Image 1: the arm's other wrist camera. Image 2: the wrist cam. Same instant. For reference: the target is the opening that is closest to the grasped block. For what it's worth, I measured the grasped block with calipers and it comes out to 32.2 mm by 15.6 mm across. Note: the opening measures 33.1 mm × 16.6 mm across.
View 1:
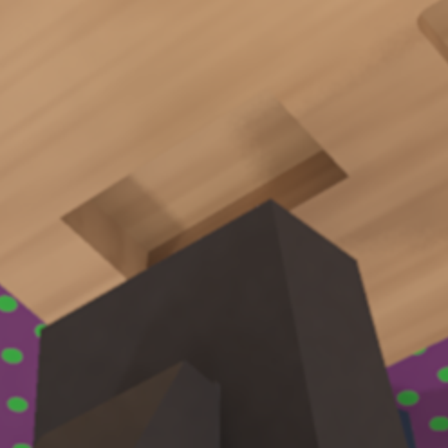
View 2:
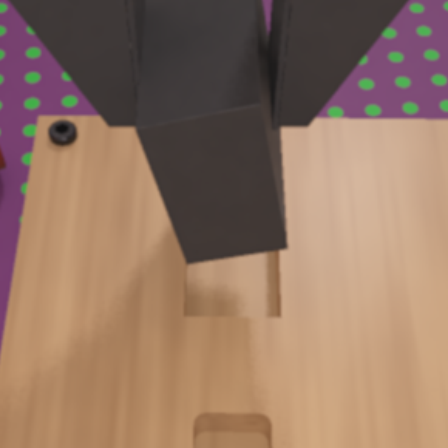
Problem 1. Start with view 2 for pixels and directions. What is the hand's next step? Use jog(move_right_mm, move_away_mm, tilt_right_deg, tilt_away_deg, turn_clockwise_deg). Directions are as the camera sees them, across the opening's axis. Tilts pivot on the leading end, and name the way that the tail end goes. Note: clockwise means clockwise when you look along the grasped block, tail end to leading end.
jog(0.0, -0.2, 13, -1, 1)

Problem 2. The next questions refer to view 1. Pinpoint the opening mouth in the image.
x=201, y=197

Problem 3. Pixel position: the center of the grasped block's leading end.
x=196, y=293

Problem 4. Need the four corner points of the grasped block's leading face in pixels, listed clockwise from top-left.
x=40, y=328, x=270, y=197, x=356, y=258, x=134, y=374

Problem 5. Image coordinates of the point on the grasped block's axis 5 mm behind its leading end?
x=200, y=340

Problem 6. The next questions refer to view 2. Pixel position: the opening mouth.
x=232, y=240

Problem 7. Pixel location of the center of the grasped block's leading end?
x=235, y=180

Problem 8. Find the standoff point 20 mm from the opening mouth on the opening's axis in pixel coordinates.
x=236, y=151

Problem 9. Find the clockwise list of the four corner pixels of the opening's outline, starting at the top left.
x=188, y=170, x=276, y=171, x=281, y=317, x=183, y=316

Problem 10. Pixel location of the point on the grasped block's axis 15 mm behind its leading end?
x=215, y=100

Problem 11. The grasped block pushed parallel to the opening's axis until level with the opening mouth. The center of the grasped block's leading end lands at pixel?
x=232, y=239

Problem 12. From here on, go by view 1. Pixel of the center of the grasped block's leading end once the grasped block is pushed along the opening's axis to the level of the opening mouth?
x=199, y=198
